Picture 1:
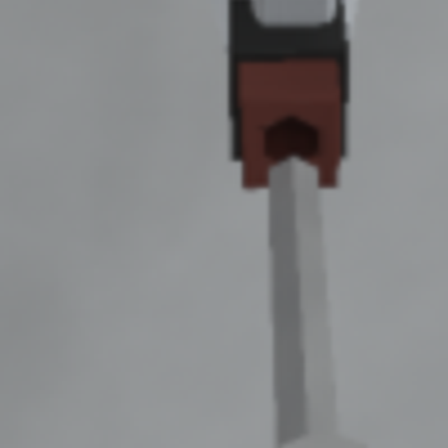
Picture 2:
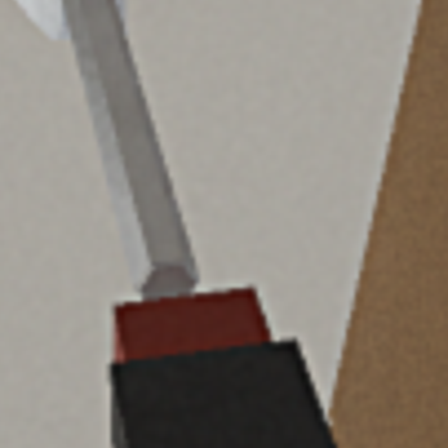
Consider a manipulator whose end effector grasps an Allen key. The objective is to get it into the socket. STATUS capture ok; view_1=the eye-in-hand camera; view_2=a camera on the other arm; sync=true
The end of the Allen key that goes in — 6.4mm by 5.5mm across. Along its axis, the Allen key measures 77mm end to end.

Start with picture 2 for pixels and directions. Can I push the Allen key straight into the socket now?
Yes. It's lined up and straight, so push it straight in.
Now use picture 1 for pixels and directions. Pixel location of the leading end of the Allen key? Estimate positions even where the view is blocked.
[292, 179]
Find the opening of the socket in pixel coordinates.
[290, 145]
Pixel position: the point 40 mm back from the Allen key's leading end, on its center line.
[305, 418]
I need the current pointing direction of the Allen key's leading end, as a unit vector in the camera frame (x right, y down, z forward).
[-0.01, -0.56, 0.83]
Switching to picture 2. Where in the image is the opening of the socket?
[182, 340]
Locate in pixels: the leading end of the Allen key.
[167, 286]
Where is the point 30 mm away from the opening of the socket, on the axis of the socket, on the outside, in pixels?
[128, 146]
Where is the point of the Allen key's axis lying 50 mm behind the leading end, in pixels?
[92, 14]
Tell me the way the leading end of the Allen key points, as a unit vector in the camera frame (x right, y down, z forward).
[0.19, 0.54, -0.82]
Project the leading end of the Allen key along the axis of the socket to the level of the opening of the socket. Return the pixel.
[182, 340]
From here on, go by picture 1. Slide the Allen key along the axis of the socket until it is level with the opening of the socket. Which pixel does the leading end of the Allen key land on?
[290, 145]
